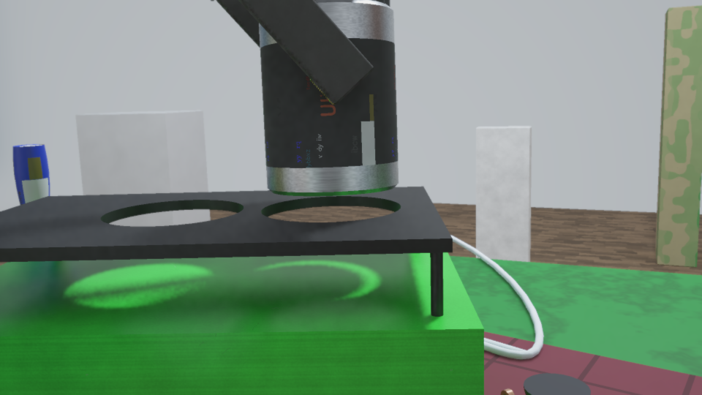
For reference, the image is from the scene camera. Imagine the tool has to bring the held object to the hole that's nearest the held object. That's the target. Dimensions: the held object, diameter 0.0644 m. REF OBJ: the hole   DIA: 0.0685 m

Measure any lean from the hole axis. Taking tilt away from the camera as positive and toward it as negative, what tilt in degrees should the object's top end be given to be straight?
-3°

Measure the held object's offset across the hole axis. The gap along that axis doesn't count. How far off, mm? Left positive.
-1.4 mm
